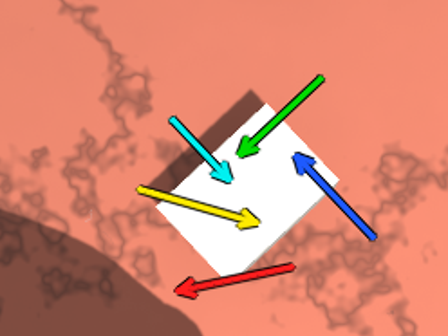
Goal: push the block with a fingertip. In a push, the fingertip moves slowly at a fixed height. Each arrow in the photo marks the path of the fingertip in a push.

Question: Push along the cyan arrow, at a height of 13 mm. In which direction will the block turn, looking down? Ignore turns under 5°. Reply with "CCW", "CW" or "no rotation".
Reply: no rotation
